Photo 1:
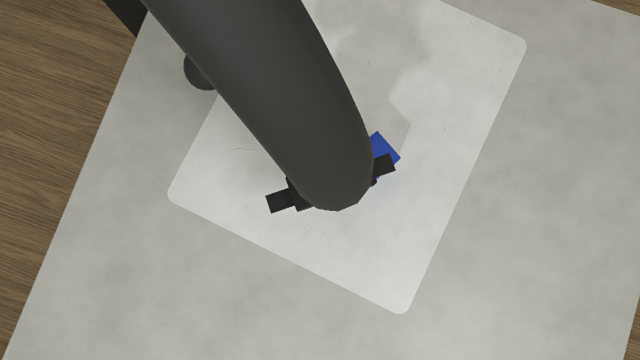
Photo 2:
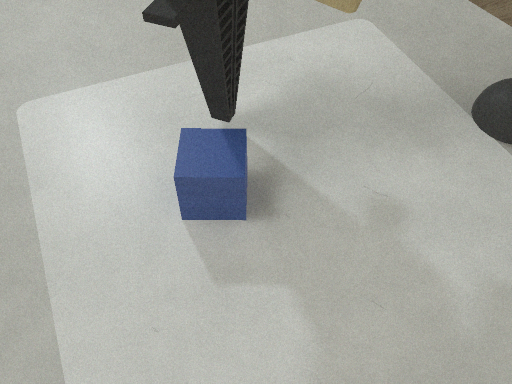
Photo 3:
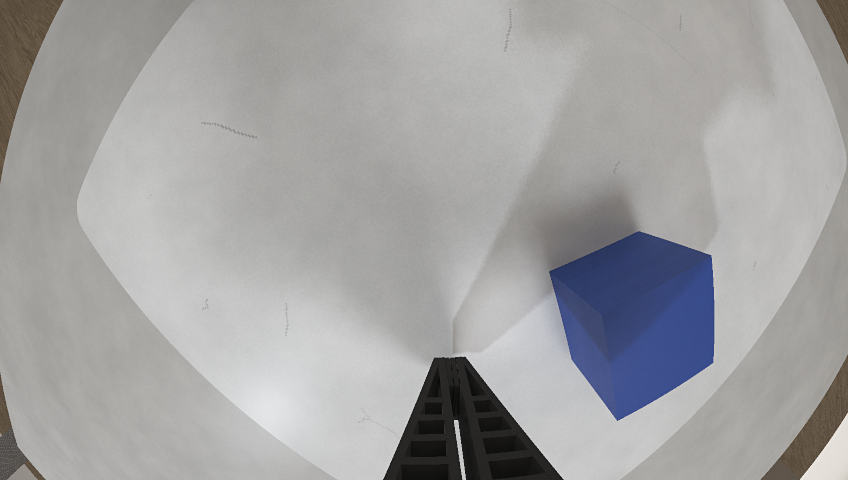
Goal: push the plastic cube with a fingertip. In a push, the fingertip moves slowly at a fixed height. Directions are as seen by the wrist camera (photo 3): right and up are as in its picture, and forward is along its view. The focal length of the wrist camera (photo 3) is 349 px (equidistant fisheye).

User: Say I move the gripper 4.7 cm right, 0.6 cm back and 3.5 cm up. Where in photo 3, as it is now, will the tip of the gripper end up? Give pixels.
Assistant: (581, 280)

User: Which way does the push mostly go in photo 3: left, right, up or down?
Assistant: right

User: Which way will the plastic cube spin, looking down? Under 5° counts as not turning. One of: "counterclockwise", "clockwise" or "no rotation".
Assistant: clockwise
